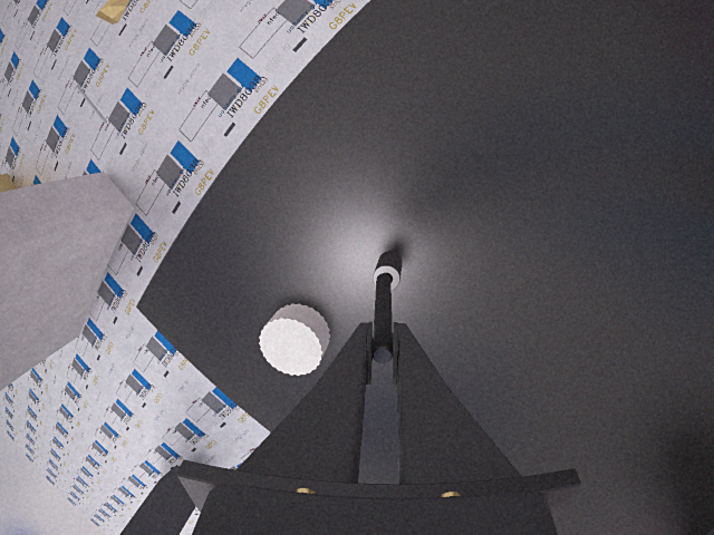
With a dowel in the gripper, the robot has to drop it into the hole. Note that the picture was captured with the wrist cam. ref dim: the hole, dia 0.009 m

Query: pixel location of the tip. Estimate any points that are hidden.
(383, 279)
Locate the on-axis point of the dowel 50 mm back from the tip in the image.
(383, 322)
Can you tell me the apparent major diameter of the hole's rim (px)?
13 px
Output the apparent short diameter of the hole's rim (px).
12 px
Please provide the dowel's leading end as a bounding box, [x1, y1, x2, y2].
[377, 273, 389, 284]
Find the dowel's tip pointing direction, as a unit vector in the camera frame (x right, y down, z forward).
[0.07, -0.38, 0.92]
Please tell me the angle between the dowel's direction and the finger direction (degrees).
0°
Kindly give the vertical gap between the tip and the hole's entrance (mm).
23.6 mm
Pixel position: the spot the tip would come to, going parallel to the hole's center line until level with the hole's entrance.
(386, 267)
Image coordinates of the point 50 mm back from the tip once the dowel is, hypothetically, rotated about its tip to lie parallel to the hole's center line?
(373, 315)
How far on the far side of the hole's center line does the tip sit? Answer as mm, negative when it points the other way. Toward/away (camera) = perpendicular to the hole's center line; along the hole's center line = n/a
-8.0
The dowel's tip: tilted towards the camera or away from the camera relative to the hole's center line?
Towards
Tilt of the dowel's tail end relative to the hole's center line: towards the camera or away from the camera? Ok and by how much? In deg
Away, 3°
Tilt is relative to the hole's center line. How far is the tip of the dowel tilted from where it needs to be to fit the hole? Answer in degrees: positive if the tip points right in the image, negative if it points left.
-6°
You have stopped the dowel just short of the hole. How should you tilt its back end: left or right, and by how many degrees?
Left, 6°
